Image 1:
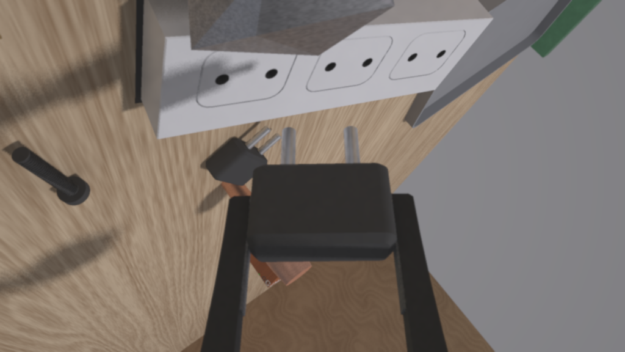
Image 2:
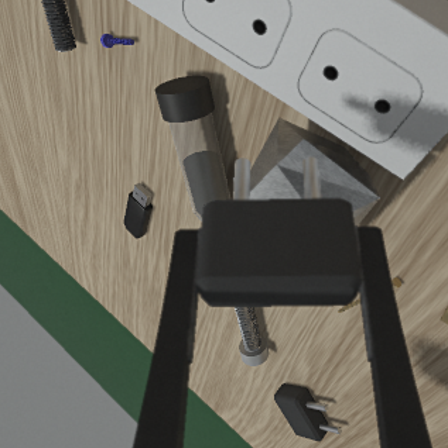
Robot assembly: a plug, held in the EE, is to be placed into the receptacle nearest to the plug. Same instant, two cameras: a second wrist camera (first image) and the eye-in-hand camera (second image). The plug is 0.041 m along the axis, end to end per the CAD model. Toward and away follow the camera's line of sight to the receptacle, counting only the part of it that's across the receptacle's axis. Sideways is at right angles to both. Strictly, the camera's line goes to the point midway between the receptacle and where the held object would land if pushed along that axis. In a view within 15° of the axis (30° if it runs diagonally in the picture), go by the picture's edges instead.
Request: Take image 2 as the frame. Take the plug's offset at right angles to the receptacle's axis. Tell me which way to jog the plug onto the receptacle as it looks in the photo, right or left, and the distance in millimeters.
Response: Right, 7 millimeters

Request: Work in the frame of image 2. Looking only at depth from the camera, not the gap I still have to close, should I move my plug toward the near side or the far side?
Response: Toward the near side.

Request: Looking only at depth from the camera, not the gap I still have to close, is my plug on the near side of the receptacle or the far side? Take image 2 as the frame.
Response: It's on the far side.

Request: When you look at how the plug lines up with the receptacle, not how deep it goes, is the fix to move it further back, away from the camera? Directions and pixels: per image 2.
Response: No

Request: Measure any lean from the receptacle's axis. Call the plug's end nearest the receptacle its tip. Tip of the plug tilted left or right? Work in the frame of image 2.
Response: Left

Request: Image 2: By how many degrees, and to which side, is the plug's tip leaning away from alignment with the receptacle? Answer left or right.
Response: 28 degrees, left

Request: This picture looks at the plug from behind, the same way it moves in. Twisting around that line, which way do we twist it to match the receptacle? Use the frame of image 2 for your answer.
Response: Clockwise.
